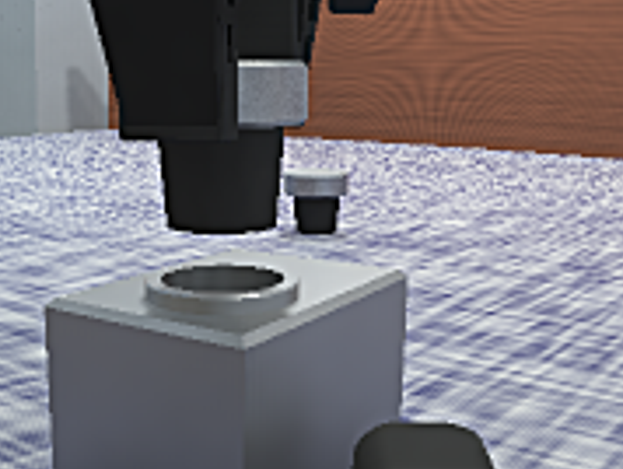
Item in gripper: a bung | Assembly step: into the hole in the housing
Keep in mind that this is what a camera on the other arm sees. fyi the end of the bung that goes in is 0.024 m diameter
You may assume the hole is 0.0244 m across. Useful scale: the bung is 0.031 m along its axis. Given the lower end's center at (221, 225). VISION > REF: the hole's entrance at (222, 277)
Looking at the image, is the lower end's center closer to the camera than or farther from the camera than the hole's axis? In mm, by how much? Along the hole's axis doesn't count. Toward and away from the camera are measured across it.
Hard to tell from this view: somewhere between 7.0 mm closer and 7.0 mm farther. I'd look again from closer, or from another side.

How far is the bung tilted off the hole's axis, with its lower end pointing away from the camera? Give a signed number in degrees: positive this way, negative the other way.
-0.1

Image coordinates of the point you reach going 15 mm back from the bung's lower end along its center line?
(220, 148)

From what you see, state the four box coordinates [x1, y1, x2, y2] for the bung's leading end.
[167, 216, 276, 234]

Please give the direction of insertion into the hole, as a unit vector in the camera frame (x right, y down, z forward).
[0.02, 0.99, 0.16]

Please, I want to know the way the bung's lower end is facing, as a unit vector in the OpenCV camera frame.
[0.02, 0.99, 0.16]

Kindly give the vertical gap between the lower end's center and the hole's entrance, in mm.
10.6 mm

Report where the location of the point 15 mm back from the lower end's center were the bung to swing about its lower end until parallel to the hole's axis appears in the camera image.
(220, 148)
